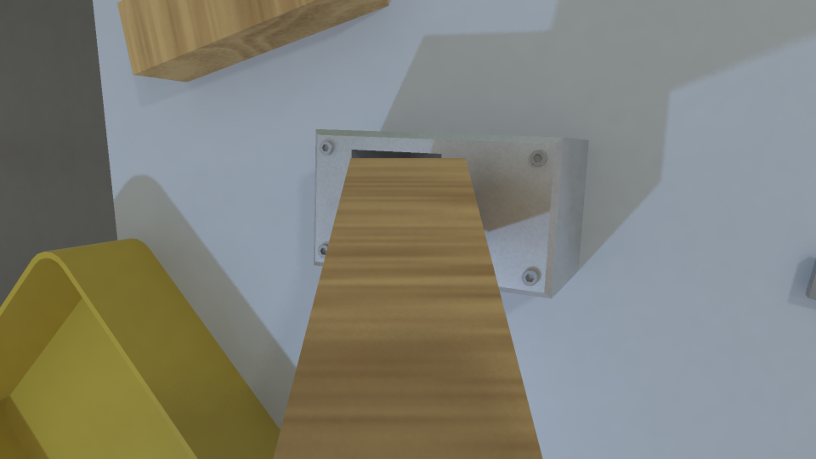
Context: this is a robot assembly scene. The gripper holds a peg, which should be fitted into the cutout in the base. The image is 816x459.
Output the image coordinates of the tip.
x=407, y=210
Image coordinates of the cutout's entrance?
x=393, y=201
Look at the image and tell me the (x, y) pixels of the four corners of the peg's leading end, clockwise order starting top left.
x=350, y=158, x=465, y=158, x=461, y=259, x=354, y=259
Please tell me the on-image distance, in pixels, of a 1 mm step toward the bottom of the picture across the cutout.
3.5
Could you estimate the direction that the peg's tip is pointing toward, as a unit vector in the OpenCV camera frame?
[0.00, -0.43, 0.90]
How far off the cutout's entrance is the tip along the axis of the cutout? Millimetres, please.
18.5 mm
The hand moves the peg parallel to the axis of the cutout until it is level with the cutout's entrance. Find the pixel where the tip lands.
x=435, y=204
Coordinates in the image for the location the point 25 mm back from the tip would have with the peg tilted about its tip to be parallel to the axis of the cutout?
x=359, y=220
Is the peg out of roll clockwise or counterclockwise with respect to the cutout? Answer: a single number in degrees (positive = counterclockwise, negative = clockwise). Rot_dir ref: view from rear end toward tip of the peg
-1.6
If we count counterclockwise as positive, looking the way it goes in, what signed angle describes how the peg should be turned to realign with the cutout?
1.6°
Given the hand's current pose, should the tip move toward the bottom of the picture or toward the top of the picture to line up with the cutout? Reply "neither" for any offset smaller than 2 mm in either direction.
Up
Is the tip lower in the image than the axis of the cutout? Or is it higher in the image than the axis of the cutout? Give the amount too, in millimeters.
3.2 mm lower
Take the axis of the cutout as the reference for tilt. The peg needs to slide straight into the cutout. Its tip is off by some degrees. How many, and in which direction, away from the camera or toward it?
20.8 degrees, away from the camera.
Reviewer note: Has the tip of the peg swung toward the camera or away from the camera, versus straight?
The tip has swung 20.8° away from the camera.
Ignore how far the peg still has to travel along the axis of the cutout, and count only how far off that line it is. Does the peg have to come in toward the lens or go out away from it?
out
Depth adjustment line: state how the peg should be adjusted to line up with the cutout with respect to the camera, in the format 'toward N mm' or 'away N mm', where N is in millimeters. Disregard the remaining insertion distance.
away 12.9 mm
